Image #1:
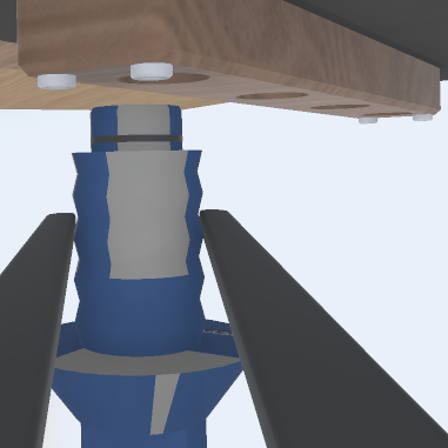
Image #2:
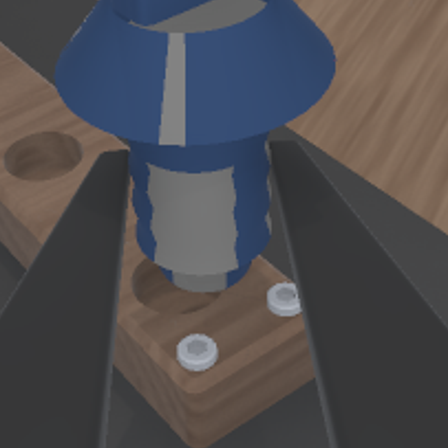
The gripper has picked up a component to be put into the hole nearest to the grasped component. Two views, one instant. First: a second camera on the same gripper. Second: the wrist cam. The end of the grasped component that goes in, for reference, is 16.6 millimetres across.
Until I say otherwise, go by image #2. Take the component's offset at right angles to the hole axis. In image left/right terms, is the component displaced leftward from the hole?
No
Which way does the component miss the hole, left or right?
right
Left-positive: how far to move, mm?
5.1 mm
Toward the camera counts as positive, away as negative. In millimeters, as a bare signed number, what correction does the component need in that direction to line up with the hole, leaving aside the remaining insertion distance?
-1.1
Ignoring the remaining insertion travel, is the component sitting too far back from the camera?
No.
